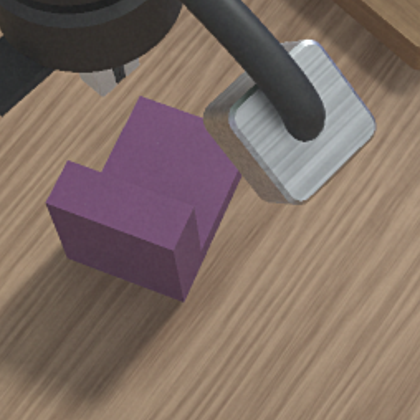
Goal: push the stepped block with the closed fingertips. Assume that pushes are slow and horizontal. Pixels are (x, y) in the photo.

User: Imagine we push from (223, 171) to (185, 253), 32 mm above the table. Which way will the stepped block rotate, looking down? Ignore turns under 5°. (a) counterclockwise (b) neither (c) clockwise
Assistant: c
